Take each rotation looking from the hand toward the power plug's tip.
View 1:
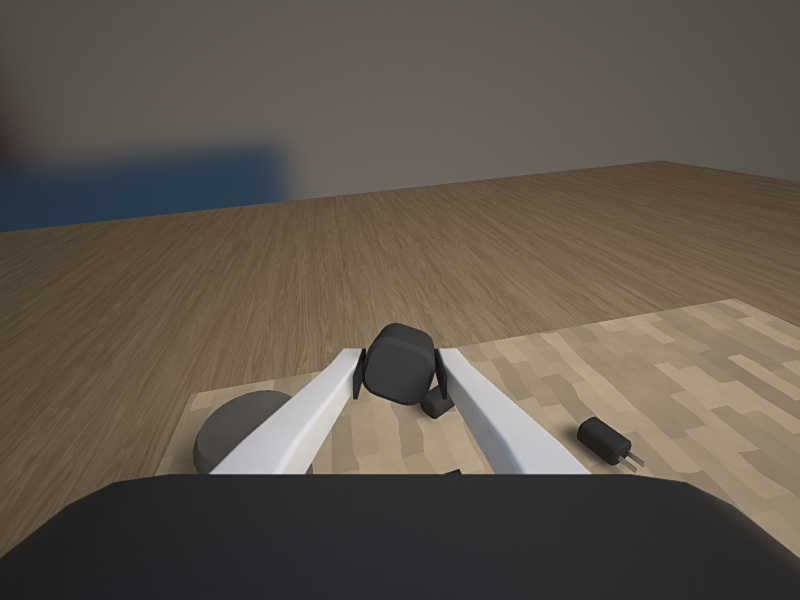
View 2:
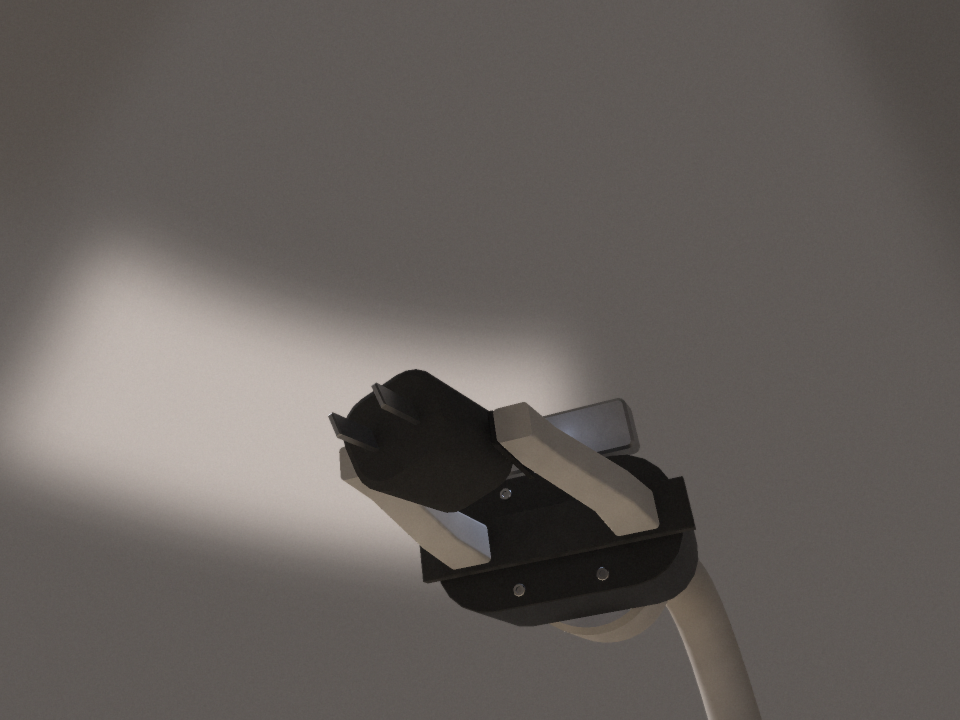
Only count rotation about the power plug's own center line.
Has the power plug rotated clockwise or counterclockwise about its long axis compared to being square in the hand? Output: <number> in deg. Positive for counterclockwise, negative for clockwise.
-18
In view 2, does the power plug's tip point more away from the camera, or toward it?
toward
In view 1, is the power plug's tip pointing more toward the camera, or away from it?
away
